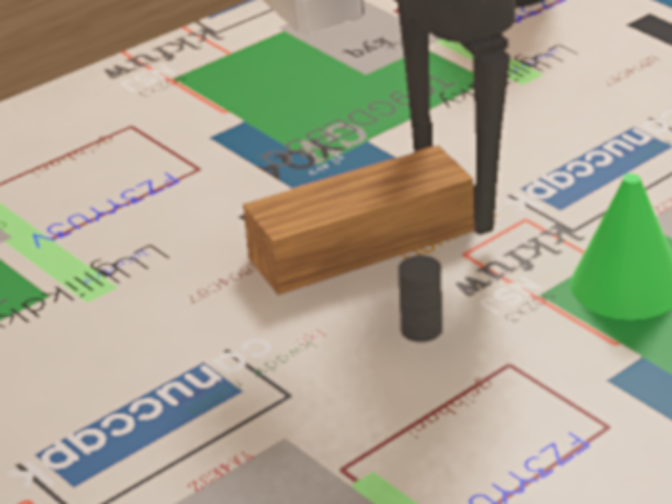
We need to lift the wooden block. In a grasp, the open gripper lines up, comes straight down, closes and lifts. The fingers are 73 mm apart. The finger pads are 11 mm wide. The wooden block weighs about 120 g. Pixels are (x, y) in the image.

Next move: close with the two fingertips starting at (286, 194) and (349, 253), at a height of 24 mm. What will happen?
It's held firmly, and lifts cleanly.
